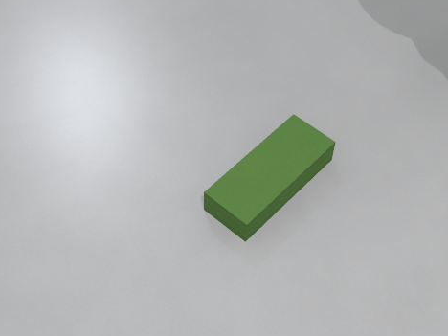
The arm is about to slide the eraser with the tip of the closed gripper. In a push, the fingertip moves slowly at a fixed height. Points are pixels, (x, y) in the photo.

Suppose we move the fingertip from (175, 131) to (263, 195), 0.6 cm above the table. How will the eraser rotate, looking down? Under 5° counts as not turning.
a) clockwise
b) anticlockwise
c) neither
b
